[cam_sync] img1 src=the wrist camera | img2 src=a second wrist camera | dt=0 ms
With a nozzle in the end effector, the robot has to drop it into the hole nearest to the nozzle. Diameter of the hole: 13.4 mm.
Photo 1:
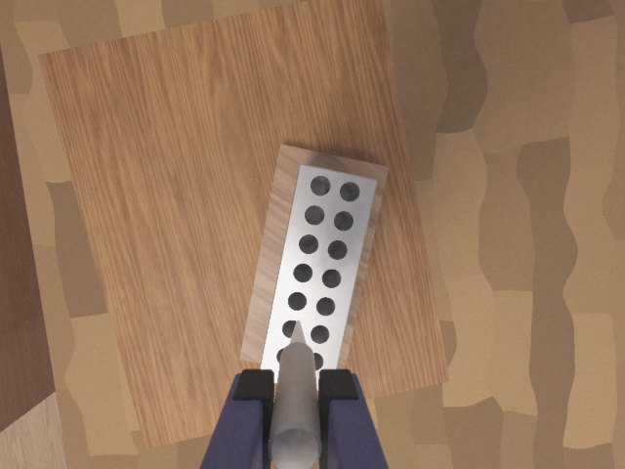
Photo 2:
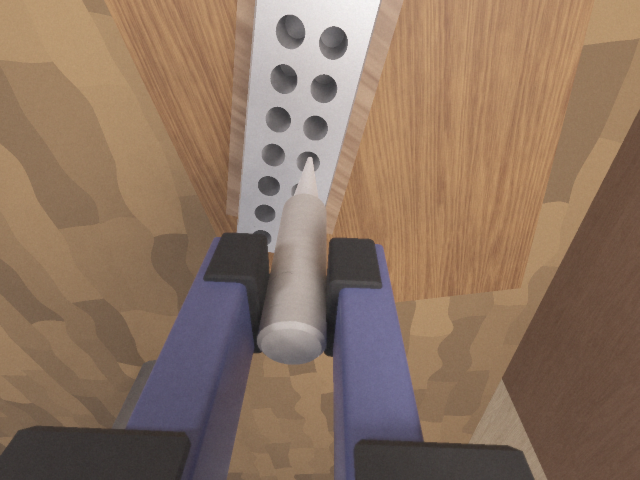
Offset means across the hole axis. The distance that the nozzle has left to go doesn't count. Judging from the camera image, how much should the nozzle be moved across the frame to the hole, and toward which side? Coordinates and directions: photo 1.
1 mm toward the left
